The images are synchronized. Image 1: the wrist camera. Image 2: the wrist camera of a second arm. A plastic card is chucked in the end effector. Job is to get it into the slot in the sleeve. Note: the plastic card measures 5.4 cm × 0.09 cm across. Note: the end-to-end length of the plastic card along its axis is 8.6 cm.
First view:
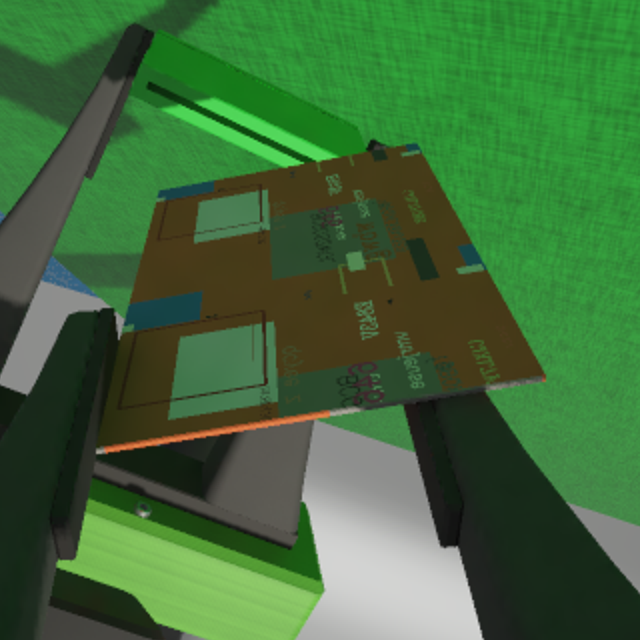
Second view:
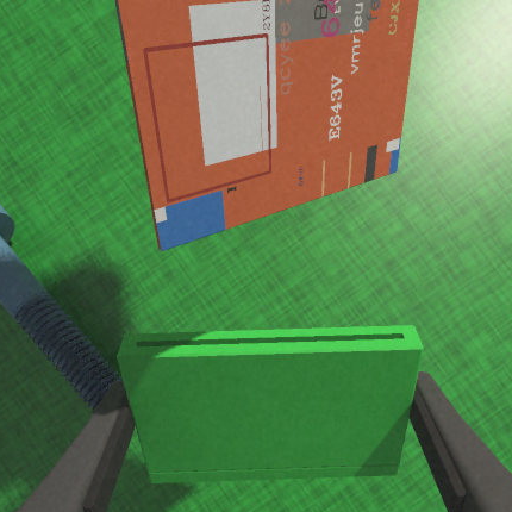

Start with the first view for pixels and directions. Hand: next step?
Turn the plastic card 37° clockwise, as seen from its rear end. Move the plastic card 6.4 mm left and 1.0 mm to the far side. Then slide it straight in.

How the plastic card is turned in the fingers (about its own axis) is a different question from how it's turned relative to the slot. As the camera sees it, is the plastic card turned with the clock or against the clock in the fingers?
against

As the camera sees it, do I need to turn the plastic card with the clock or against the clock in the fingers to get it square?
with
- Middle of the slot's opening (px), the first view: x=255, y=135
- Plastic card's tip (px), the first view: x=286, y=168
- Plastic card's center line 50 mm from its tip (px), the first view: x=298, y=277
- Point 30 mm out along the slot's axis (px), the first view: x=256, y=180
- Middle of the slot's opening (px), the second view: x=269, y=340
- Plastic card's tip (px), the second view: x=294, y=205
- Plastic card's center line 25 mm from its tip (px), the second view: x=295, y=42
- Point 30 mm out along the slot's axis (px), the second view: x=265, y=196
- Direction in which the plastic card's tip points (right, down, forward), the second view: [0.02, 0.78, 0.62]
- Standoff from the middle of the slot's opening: 26.6 mm
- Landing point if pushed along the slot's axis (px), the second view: x=293, y=327
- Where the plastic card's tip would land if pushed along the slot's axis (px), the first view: x=282, y=130
